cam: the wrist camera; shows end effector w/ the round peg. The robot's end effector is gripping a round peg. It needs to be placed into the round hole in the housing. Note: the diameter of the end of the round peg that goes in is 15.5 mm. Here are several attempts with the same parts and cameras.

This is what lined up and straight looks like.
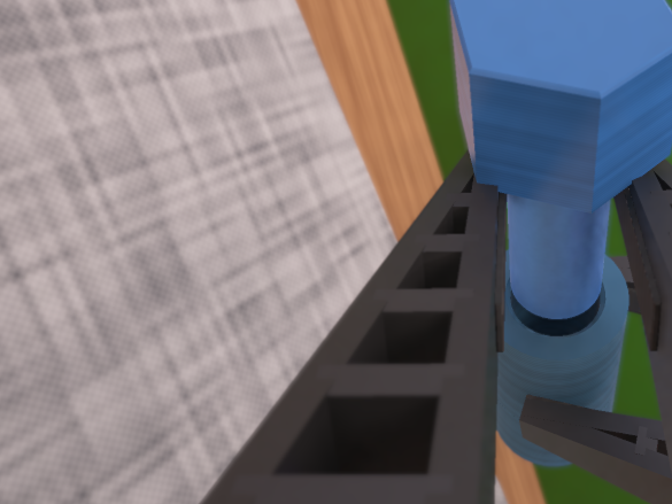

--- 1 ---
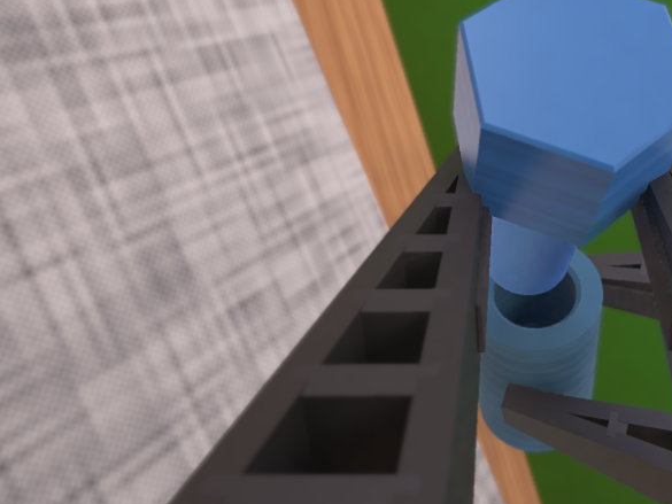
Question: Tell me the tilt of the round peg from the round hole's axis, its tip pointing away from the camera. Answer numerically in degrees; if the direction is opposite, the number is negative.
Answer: 13
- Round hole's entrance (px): (534,289)

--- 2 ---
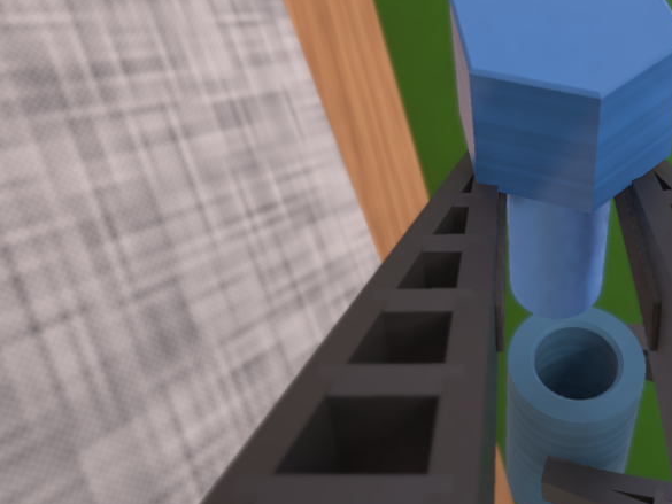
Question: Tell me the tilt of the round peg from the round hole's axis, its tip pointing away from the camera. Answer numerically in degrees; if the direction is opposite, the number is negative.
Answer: 5
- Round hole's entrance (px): (576,359)
